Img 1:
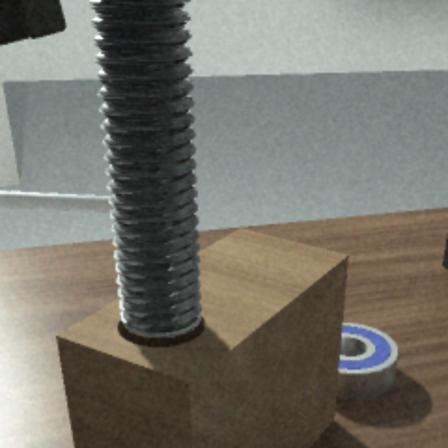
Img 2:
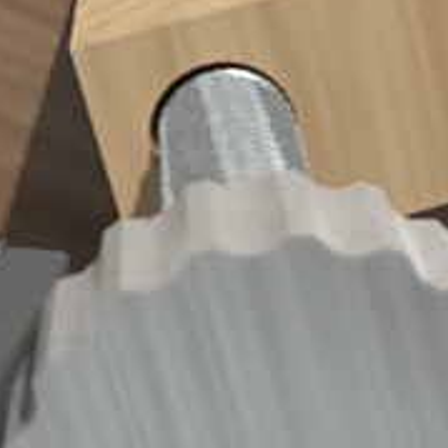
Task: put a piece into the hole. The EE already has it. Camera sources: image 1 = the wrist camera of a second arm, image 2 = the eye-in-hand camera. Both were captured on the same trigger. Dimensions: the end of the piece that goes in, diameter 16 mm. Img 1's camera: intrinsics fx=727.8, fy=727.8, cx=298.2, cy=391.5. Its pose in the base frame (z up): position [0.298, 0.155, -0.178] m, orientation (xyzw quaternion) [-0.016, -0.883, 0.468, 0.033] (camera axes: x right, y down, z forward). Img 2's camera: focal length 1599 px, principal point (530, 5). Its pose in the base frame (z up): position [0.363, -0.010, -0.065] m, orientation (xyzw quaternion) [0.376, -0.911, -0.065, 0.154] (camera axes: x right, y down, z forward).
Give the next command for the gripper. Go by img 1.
It's lined up and straight, so push it straight in.
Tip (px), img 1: (162, 320)
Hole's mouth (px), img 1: (162, 325)
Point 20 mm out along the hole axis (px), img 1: (155, 229)
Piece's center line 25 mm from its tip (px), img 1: (153, 197)
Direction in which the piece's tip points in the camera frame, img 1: [-0.04, 0.83, 0.56]
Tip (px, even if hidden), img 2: (226, 131)
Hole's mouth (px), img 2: (223, 131)
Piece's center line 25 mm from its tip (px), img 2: (238, 207)
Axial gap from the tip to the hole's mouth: 0.8 mm
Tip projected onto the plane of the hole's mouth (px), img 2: (226, 129)
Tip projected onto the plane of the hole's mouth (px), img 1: (162, 324)
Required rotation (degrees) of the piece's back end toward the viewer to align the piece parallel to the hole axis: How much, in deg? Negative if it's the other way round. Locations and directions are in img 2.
0
